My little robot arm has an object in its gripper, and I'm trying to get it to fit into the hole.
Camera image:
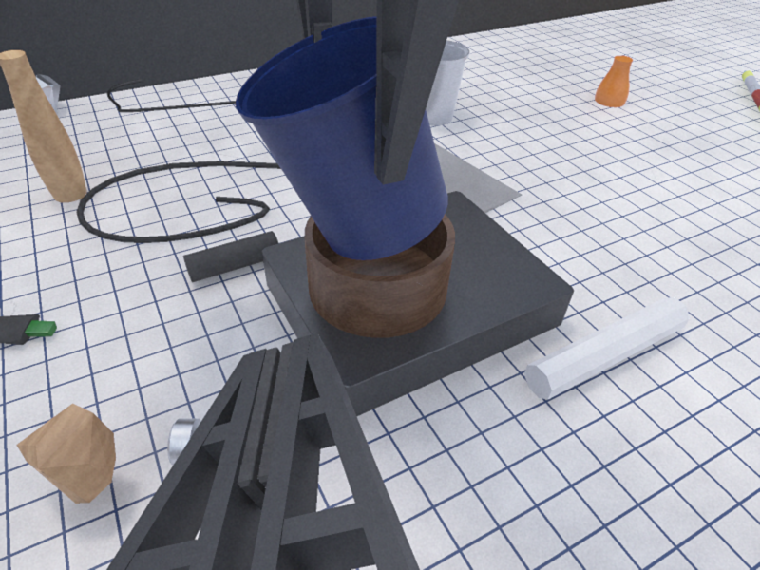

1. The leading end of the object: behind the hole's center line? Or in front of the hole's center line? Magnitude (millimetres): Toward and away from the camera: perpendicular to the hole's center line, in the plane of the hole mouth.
In front, 3.2 mm

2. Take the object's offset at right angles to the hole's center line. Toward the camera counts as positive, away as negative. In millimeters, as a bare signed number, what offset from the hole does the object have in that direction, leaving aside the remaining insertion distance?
3.2

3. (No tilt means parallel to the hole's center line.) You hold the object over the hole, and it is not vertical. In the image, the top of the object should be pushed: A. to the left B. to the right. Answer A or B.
B

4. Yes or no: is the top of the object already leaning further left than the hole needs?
yes
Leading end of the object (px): (385, 213)
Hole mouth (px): (379, 230)
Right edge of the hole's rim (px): (447, 233)
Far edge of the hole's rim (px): (381, 193)
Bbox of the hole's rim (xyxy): [312, 193, 447, 275]
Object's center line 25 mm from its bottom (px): (360, 155)
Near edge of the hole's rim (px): (377, 275)
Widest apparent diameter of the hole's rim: 135 px
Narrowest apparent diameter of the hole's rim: 82 px
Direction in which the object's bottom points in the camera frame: [0.34, 0.66, 0.67]
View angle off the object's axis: 55°
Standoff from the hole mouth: 10.0 mm
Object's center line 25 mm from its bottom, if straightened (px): (388, 149)
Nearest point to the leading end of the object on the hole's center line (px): (380, 208)
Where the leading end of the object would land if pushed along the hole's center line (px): (384, 236)
